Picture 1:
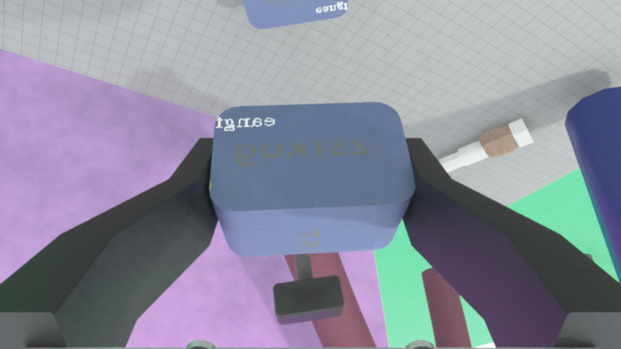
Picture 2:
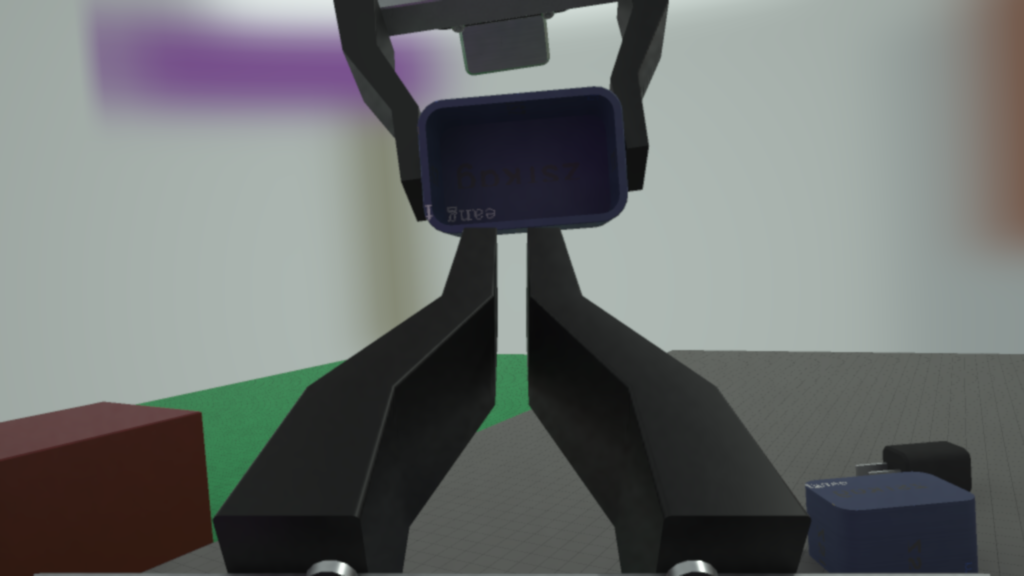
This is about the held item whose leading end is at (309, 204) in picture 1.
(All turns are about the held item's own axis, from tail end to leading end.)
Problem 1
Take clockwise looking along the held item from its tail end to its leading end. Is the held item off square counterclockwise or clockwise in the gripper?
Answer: Counterclockwise
